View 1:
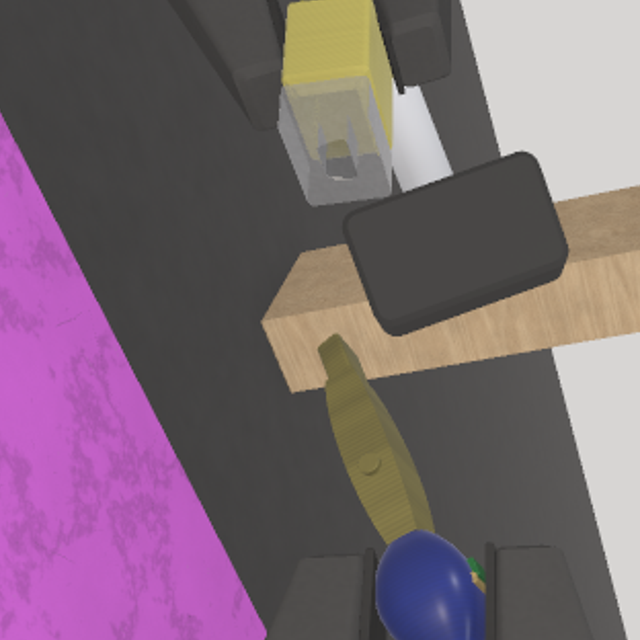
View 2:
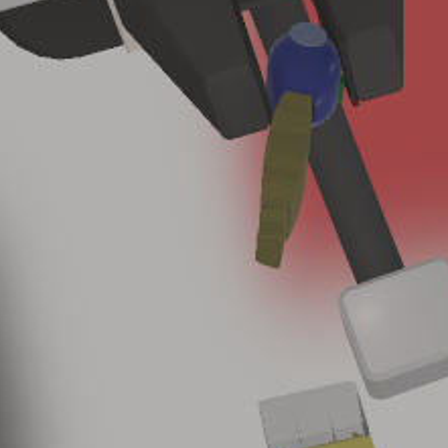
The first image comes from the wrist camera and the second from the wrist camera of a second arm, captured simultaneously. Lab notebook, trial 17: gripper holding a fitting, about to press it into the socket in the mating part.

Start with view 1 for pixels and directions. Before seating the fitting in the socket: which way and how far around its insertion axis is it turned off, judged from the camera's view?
counterclockwise 12.4°
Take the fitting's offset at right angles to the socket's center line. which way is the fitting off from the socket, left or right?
right
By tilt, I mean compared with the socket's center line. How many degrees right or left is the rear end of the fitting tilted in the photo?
17.6° right.
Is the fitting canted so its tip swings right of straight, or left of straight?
Left
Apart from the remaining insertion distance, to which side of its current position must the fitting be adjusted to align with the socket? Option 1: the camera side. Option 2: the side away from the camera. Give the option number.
1
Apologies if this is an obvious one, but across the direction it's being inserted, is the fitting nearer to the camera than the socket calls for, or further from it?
further
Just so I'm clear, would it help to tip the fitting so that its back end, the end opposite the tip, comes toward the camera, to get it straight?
No
